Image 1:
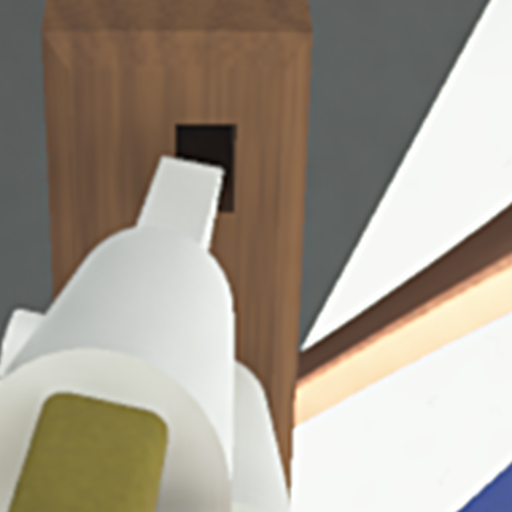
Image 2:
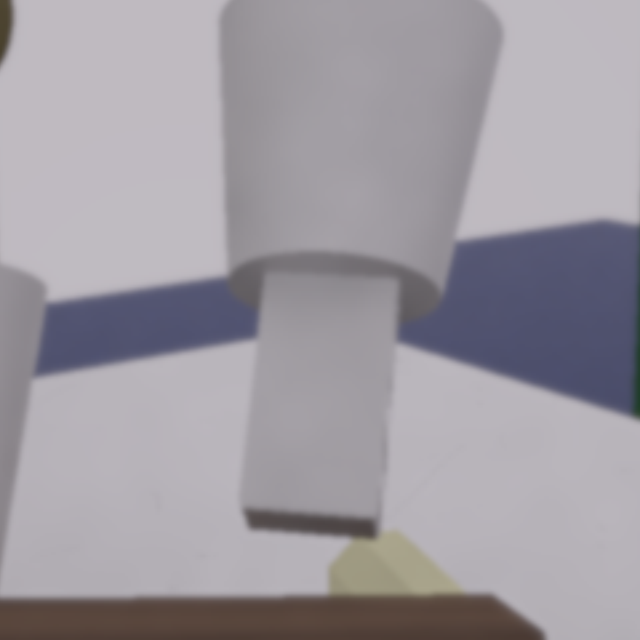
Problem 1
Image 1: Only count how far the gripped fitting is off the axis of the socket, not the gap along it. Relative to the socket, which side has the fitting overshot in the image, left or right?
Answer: Left
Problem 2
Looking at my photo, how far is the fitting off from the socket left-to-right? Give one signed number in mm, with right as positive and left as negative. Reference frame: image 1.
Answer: -1.7 mm
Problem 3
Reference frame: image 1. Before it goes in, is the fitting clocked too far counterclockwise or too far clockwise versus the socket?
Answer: clockwise
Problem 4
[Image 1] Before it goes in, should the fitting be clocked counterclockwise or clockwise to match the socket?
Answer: counterclockwise
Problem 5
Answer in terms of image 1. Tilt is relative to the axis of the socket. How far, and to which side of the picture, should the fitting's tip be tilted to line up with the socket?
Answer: 8° to the left
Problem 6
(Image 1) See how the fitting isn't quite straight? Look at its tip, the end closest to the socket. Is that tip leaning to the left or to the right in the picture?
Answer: Right
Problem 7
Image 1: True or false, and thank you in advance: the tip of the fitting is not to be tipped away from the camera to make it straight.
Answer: True
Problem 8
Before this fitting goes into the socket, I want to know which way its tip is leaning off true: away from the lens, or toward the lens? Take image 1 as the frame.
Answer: Away from the lens
